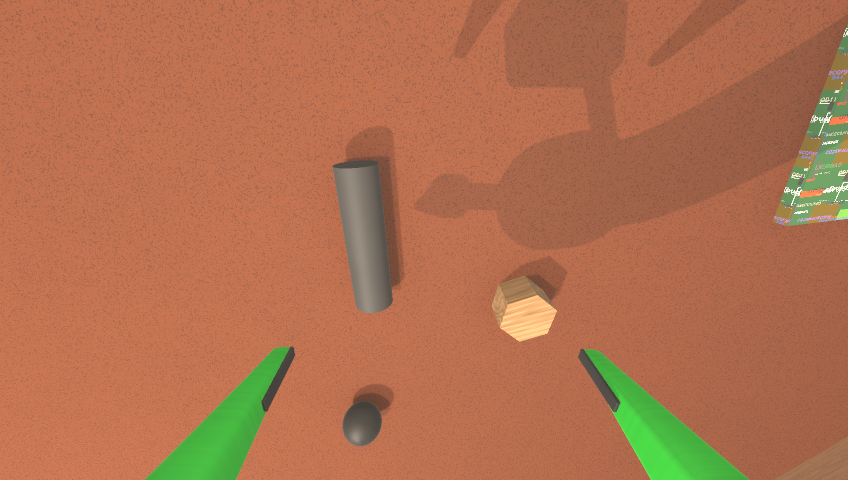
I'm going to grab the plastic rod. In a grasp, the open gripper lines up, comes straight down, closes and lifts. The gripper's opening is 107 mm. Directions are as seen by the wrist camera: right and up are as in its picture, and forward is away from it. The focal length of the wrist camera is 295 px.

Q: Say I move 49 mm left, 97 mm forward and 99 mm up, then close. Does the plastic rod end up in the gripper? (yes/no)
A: no
